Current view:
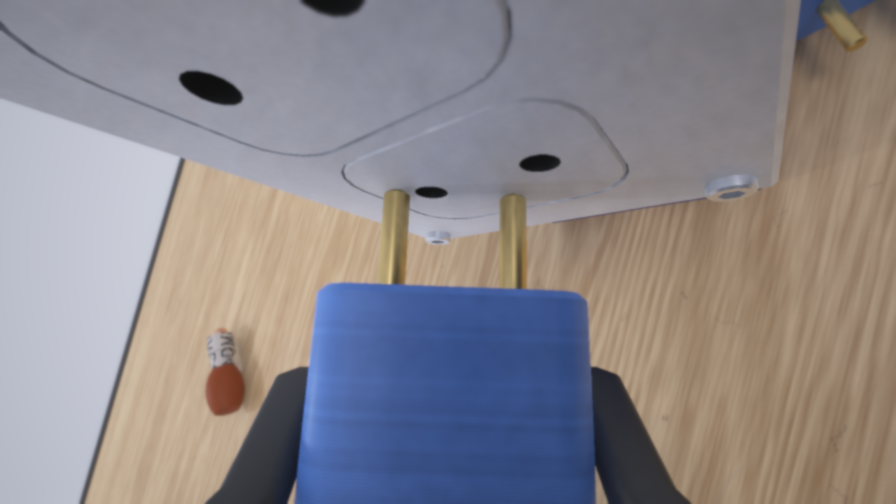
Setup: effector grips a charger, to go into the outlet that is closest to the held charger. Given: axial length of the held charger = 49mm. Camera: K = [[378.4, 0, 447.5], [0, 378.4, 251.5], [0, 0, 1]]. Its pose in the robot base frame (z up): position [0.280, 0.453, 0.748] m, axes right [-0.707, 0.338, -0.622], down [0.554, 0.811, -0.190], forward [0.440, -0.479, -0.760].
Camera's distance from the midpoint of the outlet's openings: 5.7 cm

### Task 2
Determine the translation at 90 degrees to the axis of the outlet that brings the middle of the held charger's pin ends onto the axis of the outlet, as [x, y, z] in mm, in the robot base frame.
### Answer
[-5.9, 3.2, 2.7]

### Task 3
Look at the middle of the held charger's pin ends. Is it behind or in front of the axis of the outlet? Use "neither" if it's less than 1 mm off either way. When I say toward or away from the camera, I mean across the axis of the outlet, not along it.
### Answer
Behind

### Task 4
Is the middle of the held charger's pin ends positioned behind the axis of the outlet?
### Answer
Yes

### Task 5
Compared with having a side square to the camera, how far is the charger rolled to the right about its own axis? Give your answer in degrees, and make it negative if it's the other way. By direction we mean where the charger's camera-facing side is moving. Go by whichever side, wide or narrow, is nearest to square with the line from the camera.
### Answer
1

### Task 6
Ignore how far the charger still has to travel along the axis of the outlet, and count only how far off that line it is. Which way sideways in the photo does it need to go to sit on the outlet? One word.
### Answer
right
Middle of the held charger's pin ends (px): [455, 195]
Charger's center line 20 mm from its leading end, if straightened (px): [450, 318]

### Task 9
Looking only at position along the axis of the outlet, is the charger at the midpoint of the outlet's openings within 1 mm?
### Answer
Yes
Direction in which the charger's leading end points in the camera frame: [0.04, -0.98, 0.21]

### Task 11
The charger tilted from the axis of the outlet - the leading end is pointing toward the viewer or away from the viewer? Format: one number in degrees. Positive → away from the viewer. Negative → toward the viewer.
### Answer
0
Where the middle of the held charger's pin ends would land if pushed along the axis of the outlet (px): [455, 194]
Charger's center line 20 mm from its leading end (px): [450, 318]
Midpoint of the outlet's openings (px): [479, 179]

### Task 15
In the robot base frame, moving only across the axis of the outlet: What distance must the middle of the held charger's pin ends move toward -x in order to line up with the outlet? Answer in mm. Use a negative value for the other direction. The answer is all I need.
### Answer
5.9

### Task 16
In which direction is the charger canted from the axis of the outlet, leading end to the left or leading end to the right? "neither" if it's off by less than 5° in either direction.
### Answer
neither

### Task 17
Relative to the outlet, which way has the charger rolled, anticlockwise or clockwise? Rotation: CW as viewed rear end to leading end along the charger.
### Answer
Clockwise

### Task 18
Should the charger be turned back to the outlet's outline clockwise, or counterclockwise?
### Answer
counterclockwise

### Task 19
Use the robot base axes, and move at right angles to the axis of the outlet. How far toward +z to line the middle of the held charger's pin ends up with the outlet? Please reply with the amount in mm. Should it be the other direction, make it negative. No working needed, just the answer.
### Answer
2.7
